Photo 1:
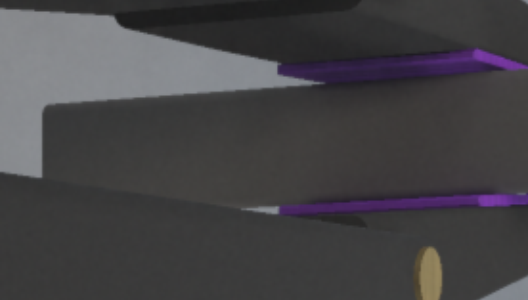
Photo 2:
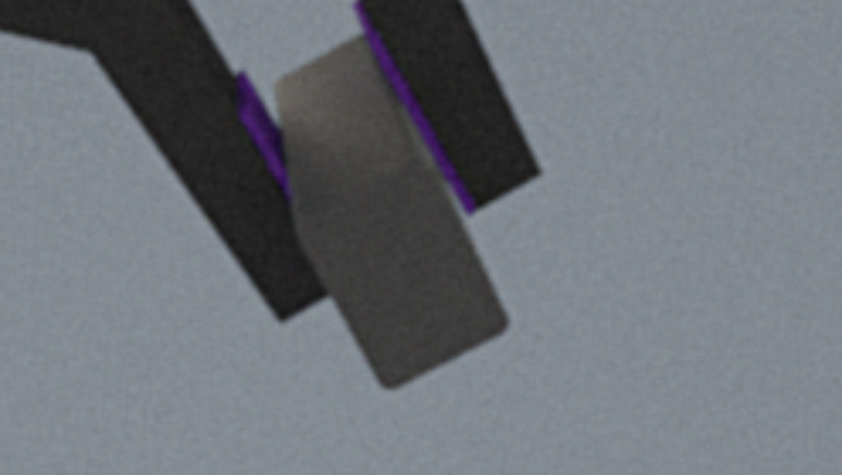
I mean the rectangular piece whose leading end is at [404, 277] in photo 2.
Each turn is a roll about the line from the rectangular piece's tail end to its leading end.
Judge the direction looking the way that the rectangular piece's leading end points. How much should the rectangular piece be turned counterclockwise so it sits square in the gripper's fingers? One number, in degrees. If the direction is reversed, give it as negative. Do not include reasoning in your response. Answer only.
-1.9
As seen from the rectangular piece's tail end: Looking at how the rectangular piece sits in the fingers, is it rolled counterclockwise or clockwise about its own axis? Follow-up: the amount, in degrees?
1.9 deg counterclockwise
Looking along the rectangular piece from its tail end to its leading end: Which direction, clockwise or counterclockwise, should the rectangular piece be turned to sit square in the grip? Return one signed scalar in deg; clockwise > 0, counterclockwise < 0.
+1.9
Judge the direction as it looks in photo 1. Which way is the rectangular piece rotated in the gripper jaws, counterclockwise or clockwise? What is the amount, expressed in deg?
1.9 deg counterclockwise
